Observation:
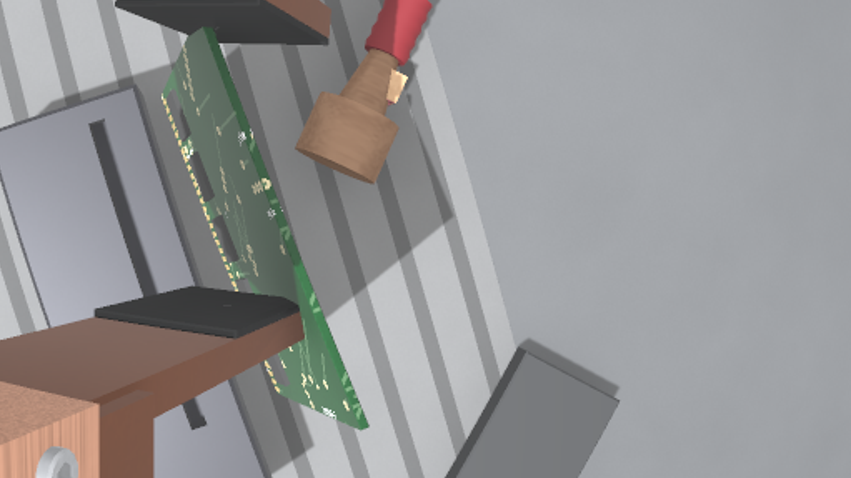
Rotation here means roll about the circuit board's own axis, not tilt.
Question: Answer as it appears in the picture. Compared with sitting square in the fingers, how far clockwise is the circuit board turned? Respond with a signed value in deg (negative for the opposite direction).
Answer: -24
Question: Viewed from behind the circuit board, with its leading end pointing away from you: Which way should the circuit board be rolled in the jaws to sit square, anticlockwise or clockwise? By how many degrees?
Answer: 24° clockwise
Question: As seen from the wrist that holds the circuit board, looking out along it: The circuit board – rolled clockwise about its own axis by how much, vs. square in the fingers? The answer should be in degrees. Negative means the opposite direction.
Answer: -24
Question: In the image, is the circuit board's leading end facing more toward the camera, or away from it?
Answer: Away
